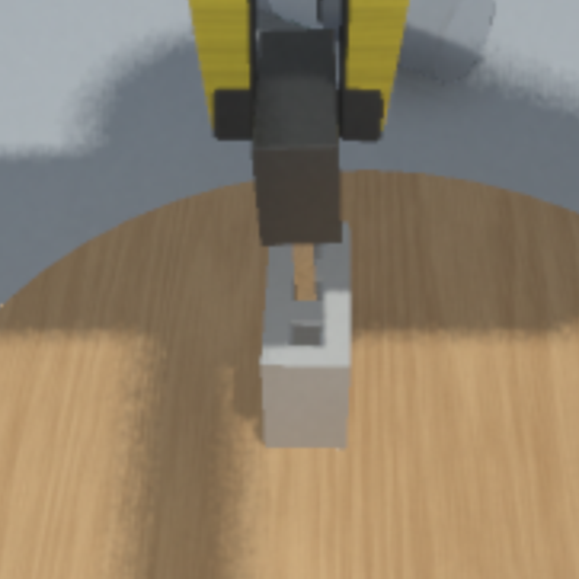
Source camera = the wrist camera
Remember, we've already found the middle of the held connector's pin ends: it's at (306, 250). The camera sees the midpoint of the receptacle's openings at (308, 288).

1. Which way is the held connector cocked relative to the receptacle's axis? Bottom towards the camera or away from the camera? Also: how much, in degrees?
towards, 1.2 degrees
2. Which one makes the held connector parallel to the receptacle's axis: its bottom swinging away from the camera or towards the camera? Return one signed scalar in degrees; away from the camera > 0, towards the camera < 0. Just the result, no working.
1.2
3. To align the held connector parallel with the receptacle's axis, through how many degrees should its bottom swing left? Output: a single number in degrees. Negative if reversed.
2.7
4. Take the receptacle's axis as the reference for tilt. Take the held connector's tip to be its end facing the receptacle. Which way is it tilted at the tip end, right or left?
right
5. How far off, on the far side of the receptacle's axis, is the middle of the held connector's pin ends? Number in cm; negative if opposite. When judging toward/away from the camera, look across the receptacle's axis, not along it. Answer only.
0.0
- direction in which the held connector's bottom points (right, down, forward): [0.05, 0.63, 0.77]
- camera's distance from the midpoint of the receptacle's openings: 13.6 cm
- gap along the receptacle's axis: 0.7 cm
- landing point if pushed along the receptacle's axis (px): (306, 288)
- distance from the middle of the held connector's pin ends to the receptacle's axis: 0.0 cm
